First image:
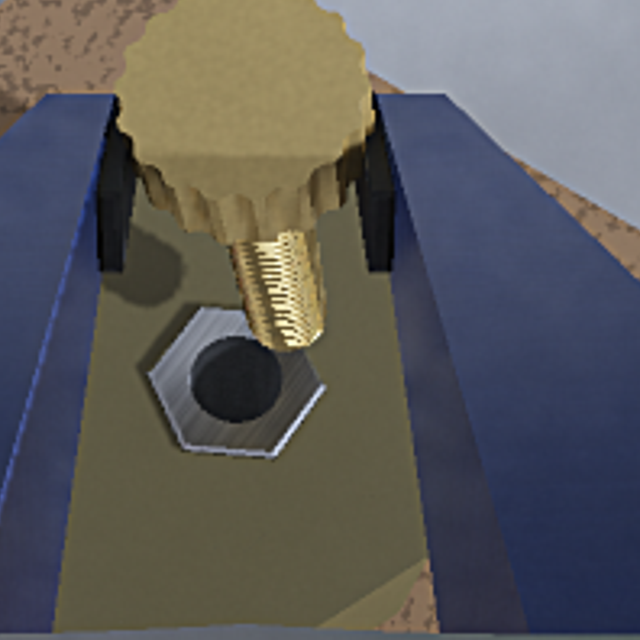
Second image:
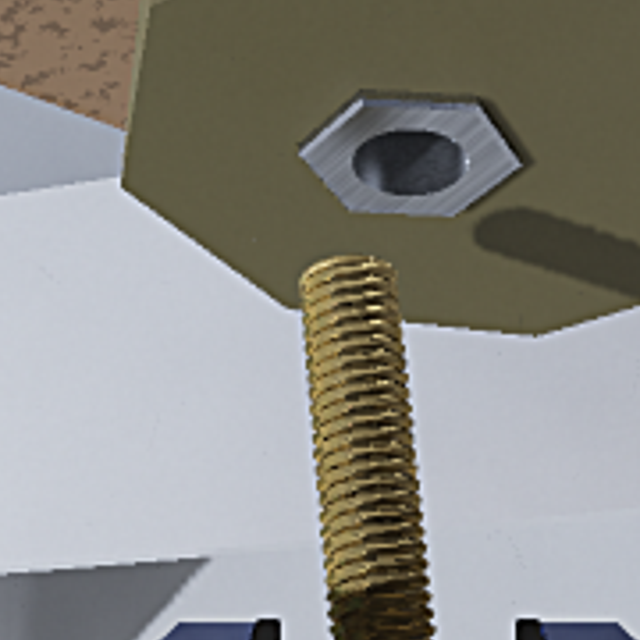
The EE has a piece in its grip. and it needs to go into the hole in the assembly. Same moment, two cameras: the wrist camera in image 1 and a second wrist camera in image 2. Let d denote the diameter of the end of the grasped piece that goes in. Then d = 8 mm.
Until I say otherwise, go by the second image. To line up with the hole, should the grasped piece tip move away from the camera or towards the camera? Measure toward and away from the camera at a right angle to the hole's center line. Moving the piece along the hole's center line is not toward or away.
towards
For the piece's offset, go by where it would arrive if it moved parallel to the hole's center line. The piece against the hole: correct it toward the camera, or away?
toward the camera
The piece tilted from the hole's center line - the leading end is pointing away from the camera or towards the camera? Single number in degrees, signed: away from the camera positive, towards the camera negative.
-3
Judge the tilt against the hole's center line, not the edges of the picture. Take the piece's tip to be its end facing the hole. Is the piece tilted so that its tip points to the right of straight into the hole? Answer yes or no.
no
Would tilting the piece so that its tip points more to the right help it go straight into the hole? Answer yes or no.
yes
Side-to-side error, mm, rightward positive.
-4.9 mm
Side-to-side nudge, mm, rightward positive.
4.9 mm
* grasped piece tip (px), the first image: [287, 315]
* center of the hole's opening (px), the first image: [236, 379]
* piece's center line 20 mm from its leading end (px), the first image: [269, 228]
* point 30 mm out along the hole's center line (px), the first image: [234, 272]
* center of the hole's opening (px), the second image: [410, 163]
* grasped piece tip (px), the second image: [347, 277]
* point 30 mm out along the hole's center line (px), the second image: [411, 505]
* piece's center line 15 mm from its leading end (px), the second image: [364, 449]
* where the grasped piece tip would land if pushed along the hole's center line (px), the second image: [349, 190]
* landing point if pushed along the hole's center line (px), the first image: [285, 343]
